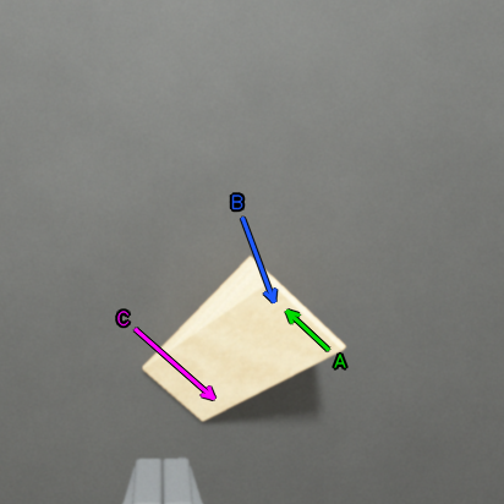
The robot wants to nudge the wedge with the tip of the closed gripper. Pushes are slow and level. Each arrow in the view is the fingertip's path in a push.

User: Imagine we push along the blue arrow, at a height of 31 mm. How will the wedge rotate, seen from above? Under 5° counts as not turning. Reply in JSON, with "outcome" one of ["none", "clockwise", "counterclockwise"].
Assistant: {"outcome": "clockwise"}
